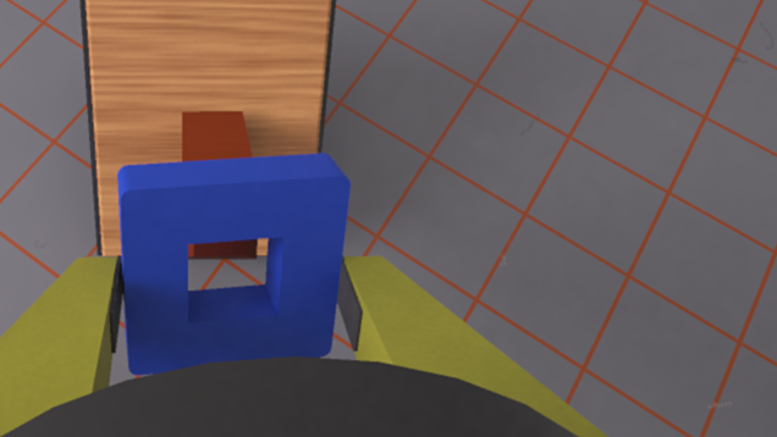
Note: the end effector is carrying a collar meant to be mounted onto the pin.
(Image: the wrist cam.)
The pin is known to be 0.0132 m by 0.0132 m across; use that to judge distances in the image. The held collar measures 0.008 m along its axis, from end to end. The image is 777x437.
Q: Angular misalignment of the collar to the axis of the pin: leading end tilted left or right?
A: Left

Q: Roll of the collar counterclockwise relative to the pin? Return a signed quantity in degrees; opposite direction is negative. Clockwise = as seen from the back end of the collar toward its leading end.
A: 0

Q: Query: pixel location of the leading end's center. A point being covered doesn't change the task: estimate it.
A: (224, 251)

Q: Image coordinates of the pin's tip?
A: (220, 233)

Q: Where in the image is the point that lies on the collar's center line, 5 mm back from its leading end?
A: (230, 268)

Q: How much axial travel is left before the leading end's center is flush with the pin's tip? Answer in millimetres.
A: 5.7 mm

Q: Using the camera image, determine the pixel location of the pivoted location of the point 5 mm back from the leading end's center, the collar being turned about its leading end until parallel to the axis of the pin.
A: (226, 268)

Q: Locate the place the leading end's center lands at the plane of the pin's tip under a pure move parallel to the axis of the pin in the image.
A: (222, 233)
